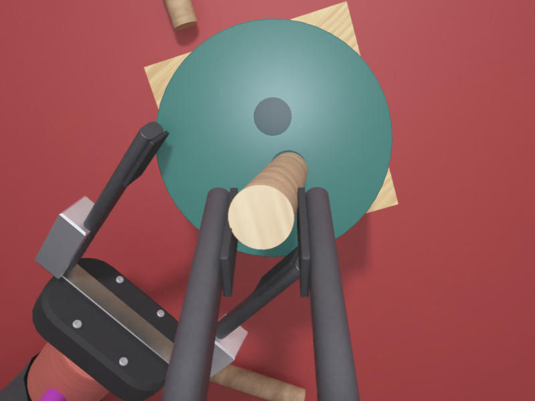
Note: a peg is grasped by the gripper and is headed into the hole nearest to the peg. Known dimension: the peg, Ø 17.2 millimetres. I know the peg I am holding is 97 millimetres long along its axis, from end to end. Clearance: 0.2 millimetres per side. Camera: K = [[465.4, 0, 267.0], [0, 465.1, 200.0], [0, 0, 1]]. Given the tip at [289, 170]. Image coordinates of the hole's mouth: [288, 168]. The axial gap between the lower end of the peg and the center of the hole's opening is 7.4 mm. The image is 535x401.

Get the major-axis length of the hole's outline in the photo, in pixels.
37
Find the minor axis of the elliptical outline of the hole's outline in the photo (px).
36
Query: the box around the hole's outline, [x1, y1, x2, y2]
[269, 150, 306, 186]
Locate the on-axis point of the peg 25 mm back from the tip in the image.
[284, 178]
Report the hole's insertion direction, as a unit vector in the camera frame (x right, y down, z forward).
[0.03, -0.21, 0.98]
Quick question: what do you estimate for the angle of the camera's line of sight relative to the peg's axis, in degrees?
8
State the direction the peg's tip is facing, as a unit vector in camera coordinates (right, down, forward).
[0.12, -0.19, 0.97]
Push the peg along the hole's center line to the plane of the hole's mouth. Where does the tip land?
[288, 168]
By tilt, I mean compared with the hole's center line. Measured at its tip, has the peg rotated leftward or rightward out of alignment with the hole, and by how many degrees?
Rightward, 5°
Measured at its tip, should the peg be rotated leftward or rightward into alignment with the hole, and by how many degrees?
Leftward, 5°
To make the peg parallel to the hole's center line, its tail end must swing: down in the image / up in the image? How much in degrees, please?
1° down
